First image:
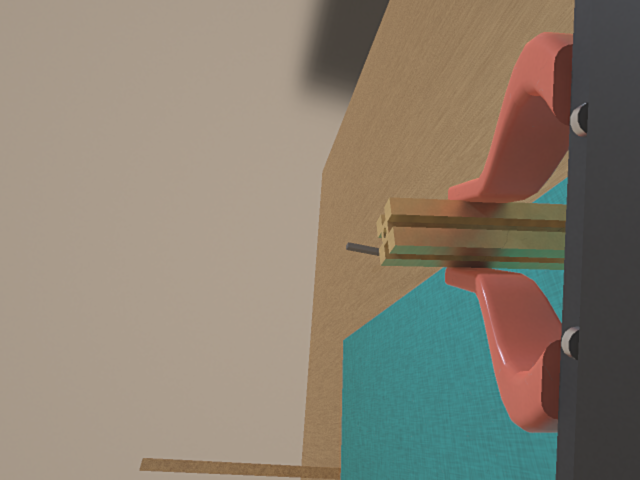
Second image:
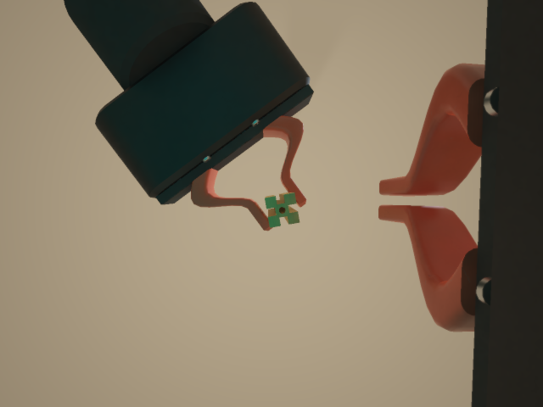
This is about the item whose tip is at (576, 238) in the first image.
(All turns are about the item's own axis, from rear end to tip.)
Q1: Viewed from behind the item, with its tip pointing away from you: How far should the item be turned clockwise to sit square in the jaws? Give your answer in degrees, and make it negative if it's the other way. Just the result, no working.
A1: 26
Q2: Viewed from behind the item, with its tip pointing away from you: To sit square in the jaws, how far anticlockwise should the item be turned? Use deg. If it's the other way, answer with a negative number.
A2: -26
